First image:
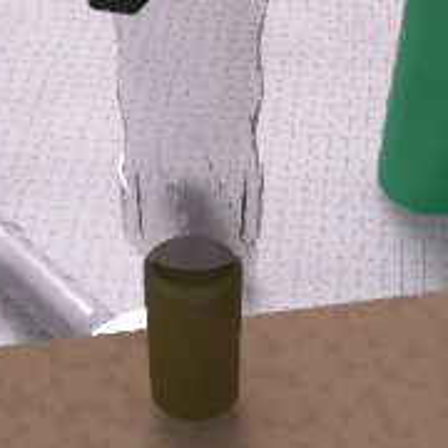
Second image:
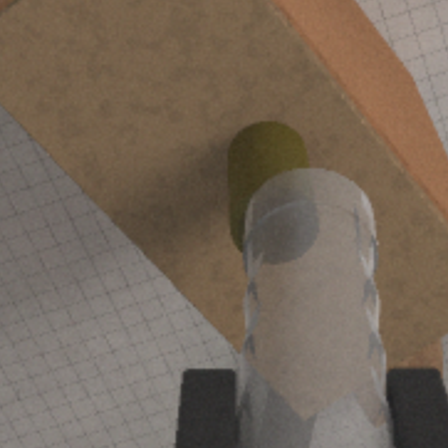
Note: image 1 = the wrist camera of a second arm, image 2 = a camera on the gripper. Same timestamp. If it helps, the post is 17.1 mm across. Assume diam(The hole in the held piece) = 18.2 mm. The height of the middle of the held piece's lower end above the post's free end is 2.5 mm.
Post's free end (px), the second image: [275, 230]
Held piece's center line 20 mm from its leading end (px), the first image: [190, 117]
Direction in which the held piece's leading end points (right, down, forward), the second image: [0.04, -0.45, 0.89]
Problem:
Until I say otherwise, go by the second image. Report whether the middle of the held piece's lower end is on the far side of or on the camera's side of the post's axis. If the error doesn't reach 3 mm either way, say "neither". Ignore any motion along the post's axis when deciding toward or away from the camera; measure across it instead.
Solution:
neither
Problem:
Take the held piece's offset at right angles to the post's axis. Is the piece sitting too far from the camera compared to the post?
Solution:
No
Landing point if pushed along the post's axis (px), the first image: [192, 234]
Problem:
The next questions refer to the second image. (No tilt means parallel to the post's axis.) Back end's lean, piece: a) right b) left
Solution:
b
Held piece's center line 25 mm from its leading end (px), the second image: [311, 307]
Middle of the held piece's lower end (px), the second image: [309, 222]
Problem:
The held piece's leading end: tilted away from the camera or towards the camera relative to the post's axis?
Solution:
Towards
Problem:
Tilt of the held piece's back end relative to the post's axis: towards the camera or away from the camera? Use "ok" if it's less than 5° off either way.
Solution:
ok
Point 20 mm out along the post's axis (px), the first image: [190, 152]
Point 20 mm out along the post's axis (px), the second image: [281, 292]
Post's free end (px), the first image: [192, 260]
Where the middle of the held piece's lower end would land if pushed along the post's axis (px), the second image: [308, 215]
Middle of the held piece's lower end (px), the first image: [192, 222]
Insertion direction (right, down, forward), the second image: [-0.04, -0.42, 0.91]
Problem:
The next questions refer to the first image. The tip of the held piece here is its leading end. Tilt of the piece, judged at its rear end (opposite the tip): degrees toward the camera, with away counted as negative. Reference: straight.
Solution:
5°
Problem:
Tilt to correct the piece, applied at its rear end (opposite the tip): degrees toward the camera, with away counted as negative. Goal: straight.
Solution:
-5°
